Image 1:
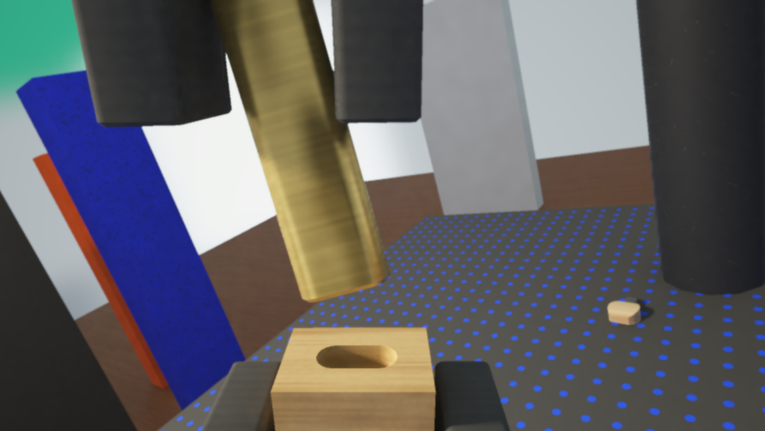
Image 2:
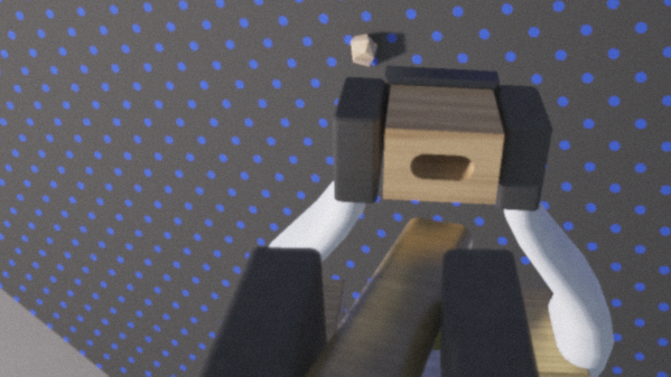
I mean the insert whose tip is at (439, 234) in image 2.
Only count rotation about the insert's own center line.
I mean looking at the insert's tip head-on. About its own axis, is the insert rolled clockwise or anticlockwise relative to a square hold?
Anticlockwise

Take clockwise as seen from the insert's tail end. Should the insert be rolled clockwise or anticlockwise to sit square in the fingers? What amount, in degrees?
Anticlockwise, 3 degrees

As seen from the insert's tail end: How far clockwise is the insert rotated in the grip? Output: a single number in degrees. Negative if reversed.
3

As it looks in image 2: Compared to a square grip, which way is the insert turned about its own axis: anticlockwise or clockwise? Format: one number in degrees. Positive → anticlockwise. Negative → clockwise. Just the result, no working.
-3
